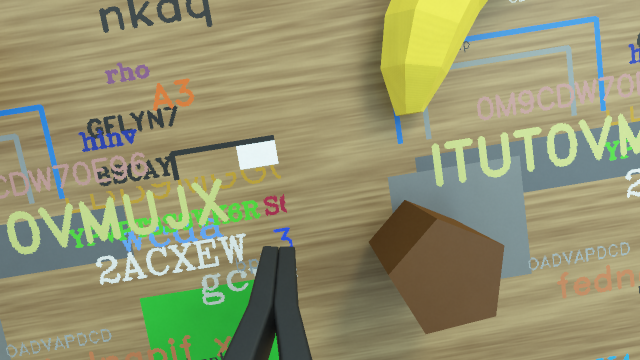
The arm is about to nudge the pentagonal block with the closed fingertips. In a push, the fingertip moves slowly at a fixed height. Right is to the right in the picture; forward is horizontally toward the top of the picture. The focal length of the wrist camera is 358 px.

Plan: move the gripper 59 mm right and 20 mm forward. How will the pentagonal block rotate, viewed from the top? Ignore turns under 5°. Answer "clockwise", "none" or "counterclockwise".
clockwise
